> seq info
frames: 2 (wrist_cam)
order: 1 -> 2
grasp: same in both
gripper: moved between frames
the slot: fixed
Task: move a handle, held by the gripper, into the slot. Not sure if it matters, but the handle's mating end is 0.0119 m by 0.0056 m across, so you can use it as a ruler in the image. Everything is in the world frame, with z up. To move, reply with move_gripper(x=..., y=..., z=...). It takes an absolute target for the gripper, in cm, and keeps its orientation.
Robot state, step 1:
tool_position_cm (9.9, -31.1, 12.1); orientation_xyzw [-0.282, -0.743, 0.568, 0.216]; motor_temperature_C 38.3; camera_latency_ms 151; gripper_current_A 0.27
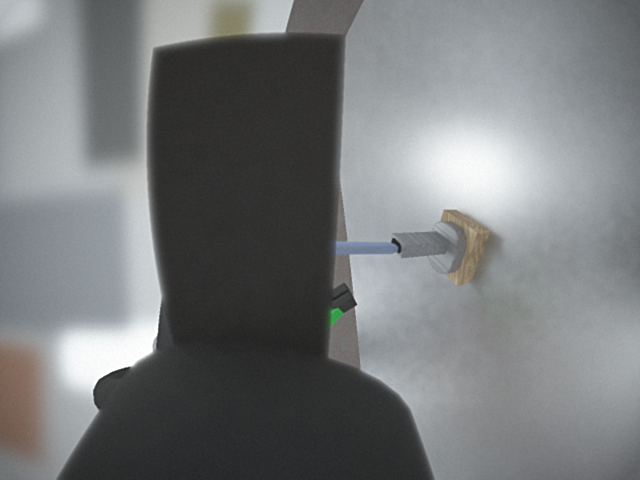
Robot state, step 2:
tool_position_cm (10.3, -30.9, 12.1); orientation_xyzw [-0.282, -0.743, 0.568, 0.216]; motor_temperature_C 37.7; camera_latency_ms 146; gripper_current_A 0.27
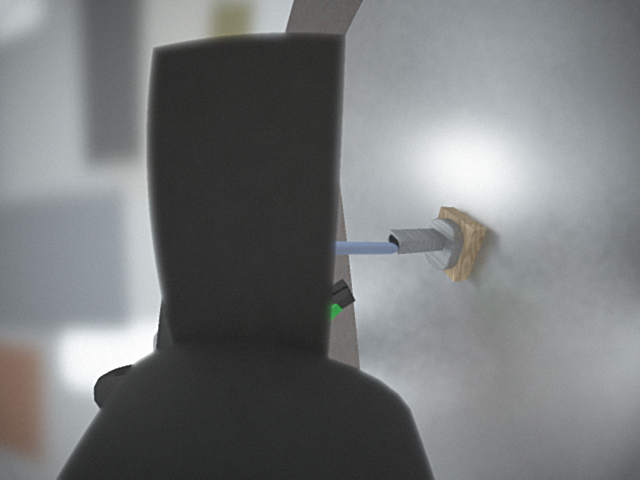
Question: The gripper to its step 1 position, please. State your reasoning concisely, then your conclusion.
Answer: Now at (10.3, -30.9, 12.1)
Move by (-0.4, -0.2, 0.0)
x: 10.3 - 0.4 = 9.9
y: -30.9 - 0.2 = -31.1
z: 12.1 + 0.0 = 12.1
Final answer: move_gripper(x=9.9, y=-31.1, z=12.1)
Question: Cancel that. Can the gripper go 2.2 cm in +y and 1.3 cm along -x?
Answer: move_gripper(x=9.0, y=-28.7, z=12.1)
